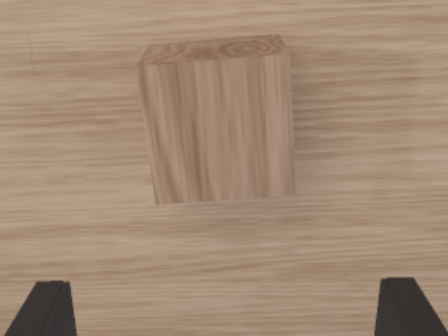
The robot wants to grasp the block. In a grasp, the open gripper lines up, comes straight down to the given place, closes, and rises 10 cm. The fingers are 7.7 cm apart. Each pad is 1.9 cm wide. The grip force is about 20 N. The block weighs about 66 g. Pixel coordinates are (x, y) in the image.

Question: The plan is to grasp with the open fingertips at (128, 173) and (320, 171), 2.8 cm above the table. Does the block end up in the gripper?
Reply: Yes.
